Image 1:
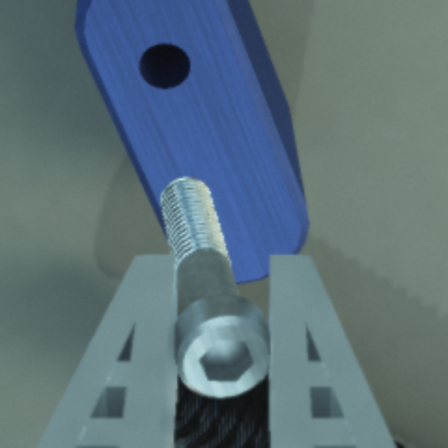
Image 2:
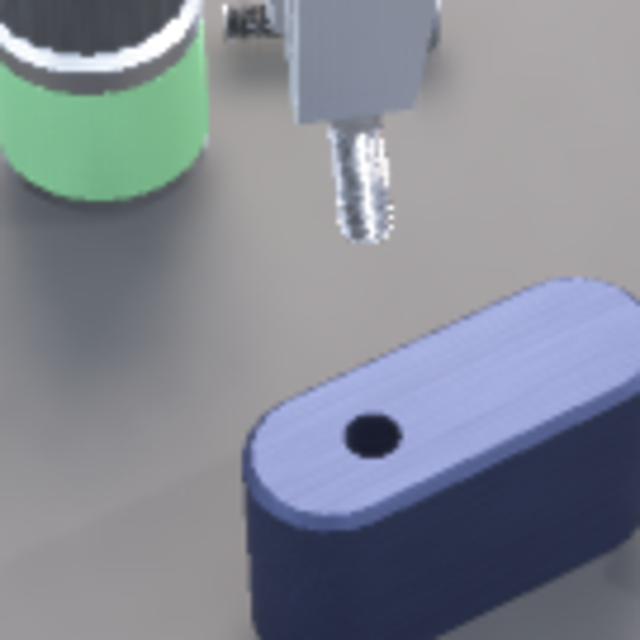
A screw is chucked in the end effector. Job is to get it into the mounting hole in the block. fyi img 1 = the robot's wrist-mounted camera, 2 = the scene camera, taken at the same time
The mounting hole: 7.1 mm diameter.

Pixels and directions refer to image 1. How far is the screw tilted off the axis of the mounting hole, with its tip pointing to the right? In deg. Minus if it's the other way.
-7
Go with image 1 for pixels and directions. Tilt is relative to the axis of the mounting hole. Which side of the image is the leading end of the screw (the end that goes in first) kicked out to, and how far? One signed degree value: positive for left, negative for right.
7°
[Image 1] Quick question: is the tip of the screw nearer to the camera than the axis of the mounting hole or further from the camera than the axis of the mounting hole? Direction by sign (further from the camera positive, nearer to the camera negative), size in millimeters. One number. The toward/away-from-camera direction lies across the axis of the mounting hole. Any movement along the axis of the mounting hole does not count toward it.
+0.1
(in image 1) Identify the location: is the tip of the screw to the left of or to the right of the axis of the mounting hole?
Right
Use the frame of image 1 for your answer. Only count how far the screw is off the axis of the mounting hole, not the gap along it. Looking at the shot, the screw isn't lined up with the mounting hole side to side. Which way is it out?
Right
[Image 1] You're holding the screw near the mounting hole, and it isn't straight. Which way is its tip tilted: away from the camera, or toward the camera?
away
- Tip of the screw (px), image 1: (185, 198)
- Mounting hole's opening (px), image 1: (164, 66)
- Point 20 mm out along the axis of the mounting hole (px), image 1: (164, 139)
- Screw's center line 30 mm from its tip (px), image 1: (225, 358)
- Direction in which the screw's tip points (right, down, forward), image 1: [-0.17, -0.39, 0.90]
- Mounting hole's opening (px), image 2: (372, 435)
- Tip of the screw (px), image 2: (366, 227)
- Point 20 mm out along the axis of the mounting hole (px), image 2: (371, 323)
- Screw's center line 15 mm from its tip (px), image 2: (355, 121)
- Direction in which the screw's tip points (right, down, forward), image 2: [0.05, 0.61, 0.79]
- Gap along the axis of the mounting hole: 33.2 mm
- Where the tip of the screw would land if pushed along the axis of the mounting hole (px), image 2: (369, 420)
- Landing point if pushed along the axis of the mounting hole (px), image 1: (182, 66)
